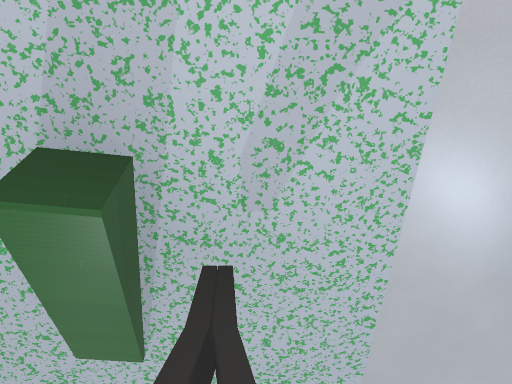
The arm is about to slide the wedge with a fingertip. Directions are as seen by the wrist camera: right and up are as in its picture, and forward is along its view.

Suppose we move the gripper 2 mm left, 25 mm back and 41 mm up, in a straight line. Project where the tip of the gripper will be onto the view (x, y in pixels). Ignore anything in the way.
(199, 140)

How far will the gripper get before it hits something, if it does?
All the way

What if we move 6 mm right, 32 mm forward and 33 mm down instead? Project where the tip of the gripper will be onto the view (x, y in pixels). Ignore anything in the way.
(242, 353)
